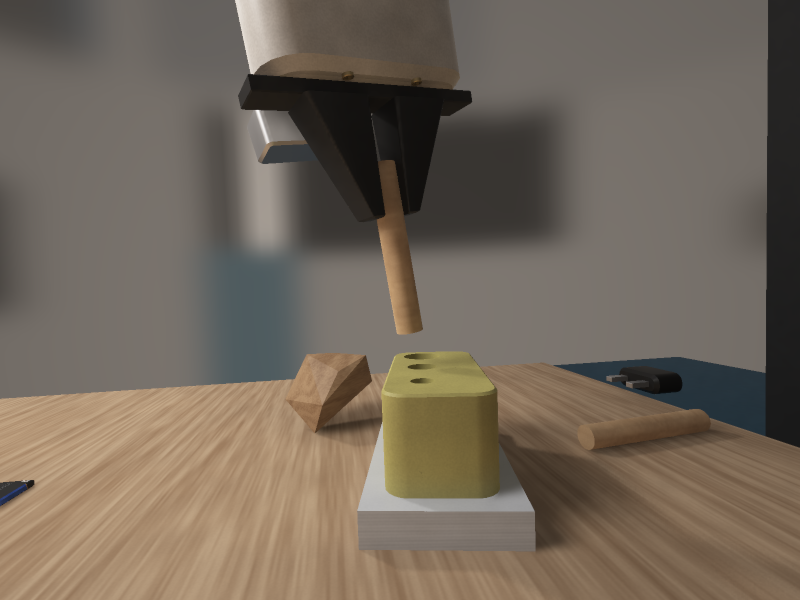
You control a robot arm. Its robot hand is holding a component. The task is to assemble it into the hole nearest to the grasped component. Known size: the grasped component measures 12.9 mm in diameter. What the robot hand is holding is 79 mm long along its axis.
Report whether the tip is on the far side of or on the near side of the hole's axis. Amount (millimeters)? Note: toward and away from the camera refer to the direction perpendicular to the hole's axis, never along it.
Can't tell exactly from this view: probably between 7.0 mm to the near side and 4.0 mm to the far side. A closer look or another angle would help.
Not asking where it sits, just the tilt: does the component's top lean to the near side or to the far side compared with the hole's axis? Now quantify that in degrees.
6° to the near side
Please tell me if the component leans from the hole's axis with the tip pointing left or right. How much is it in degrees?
8° right
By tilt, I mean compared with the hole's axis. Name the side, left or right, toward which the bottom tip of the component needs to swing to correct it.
left
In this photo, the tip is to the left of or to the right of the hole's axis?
Left
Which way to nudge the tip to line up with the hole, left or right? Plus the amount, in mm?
5.3 mm right
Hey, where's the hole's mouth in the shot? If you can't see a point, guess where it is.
(421, 366)
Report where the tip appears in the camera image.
(409, 331)
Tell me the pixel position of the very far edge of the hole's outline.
(421, 363)
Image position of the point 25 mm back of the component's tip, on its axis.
(401, 280)
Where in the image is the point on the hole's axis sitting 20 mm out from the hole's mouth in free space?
(420, 325)
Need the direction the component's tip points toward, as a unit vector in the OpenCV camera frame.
[0.17, 0.97, 0.14]
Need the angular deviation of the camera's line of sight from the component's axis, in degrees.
78
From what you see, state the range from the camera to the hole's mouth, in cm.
19.6 cm
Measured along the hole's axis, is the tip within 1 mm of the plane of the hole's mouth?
No
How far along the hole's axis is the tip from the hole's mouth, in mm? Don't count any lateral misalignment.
17.4 mm
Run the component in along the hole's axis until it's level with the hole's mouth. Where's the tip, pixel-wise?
(411, 366)
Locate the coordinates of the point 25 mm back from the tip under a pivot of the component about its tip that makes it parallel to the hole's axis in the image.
(408, 279)
